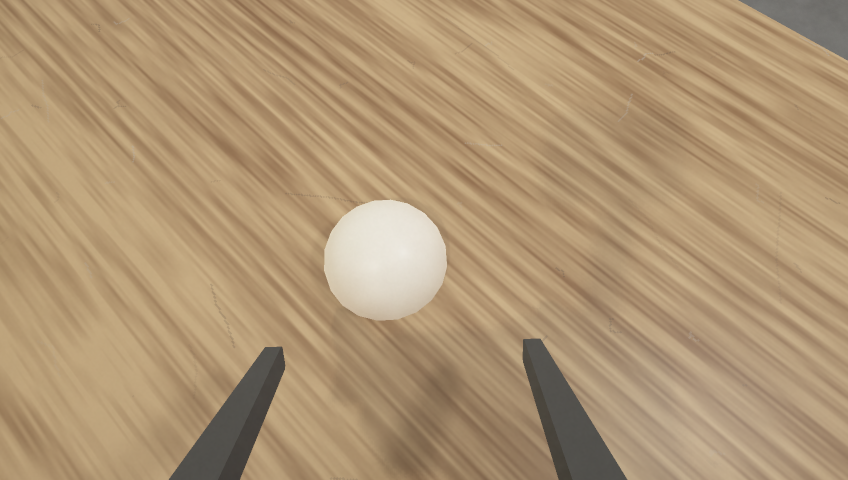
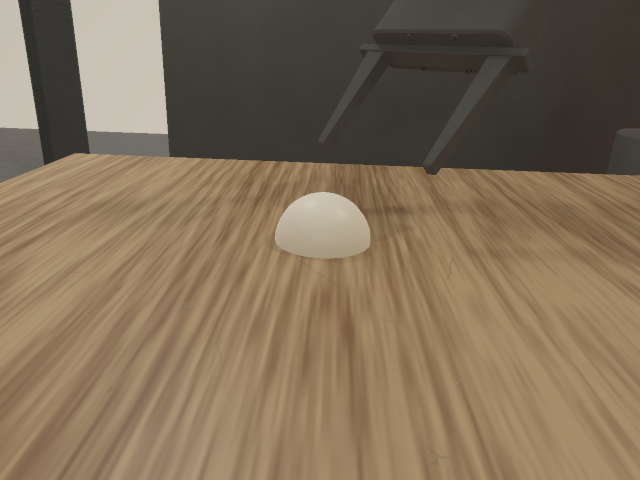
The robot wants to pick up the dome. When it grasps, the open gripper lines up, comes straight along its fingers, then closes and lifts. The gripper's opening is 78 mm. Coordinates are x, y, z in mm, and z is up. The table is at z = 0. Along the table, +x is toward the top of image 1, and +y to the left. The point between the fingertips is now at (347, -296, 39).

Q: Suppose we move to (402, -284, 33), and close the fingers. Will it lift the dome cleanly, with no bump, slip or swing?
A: No

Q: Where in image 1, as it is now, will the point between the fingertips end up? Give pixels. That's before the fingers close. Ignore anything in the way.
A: (374, 210)

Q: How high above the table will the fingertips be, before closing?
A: 33 mm
